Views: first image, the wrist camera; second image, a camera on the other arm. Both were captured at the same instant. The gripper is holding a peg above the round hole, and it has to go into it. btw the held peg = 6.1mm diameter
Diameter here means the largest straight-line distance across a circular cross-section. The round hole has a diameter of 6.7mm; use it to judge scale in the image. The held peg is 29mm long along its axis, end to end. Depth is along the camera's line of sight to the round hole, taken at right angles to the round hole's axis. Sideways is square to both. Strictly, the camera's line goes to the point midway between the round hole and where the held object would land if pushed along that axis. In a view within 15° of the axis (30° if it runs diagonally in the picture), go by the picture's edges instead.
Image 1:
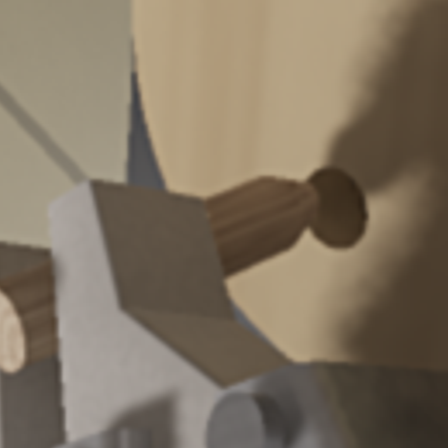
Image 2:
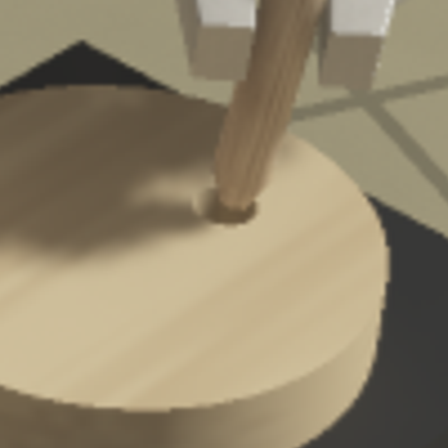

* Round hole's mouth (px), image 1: x=333, y=208
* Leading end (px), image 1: x=306, y=199
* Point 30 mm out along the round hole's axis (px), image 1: x=54, y=328
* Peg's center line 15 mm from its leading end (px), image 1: x=160, y=261
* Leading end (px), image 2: x=233, y=200
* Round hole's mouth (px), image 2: x=225, y=205
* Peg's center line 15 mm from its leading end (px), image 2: x=269, y=78
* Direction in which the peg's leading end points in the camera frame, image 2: [-0.18, 0.74, 0.64]
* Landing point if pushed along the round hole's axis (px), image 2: x=231, y=215
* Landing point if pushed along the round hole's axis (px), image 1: x=320, y=193
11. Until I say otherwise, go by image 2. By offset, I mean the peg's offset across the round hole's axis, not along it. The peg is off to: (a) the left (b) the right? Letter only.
b
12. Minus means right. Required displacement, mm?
0.7 mm
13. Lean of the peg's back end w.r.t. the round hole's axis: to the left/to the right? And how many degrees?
8° right
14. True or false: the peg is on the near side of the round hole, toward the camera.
True
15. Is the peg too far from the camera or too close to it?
Too close to the camera, by 1.5 mm.
